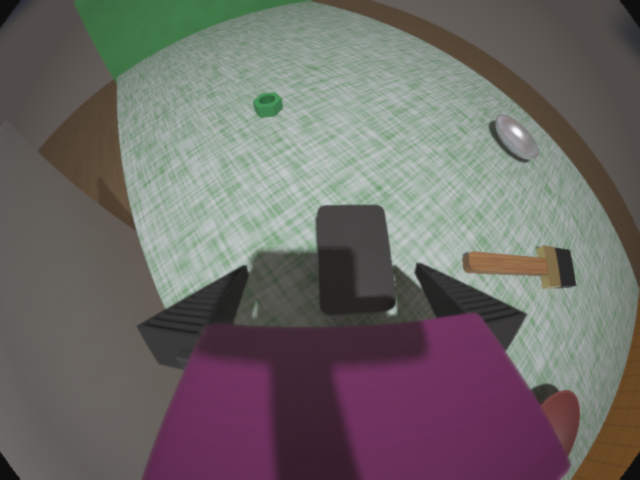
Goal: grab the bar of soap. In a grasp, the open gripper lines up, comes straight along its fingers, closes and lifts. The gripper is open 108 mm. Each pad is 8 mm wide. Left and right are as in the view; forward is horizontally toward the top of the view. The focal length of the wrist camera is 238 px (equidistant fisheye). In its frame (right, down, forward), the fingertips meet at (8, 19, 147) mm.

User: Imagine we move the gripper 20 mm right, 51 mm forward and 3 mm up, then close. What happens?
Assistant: The fingers miss it, and close on air.

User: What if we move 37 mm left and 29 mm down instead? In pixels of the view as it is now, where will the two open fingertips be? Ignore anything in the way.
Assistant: (214, 278) and (354, 278)

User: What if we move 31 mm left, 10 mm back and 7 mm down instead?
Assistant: (207, 285) and (368, 286)

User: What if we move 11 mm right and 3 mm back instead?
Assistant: (264, 276) and (430, 271)

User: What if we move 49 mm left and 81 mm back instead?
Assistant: (175, 385) and (342, 400)

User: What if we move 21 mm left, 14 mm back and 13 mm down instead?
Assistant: (223, 294) and (382, 293)

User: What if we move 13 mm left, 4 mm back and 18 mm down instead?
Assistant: (238, 282) and (390, 280)

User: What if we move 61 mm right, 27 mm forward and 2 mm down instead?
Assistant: (342, 232) and (476, 232)
